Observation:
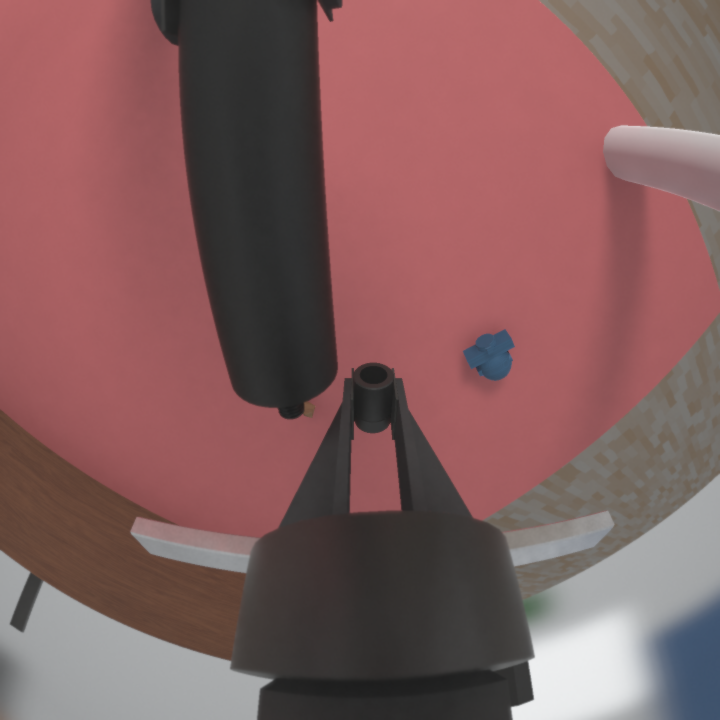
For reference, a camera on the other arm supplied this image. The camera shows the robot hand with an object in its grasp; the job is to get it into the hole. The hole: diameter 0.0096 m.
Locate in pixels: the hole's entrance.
[373, 374]
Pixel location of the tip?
[291, 410]
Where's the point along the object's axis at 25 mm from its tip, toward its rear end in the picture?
[278, 338]
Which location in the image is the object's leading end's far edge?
[292, 401]
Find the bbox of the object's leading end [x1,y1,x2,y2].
[279, 401, 304, 420]
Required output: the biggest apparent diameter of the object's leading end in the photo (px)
26
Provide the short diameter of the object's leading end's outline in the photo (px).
18
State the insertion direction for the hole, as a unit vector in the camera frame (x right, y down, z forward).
[0.01, 0.78, 0.63]
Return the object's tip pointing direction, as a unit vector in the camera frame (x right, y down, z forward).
[0.01, 0.80, 0.60]
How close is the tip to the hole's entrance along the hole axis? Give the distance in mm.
5 mm
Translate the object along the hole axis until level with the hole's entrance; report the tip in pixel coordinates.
[294, 421]
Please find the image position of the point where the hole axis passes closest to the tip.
[373, 363]
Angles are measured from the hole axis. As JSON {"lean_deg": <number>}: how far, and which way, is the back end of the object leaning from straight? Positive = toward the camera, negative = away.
{"lean_deg": -2}
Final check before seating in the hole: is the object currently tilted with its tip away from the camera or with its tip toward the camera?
It is tilted with its tip 2° toward the camera.
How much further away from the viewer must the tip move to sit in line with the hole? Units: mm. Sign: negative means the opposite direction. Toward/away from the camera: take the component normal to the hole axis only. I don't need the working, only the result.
18
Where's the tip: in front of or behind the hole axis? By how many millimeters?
18 mm in front
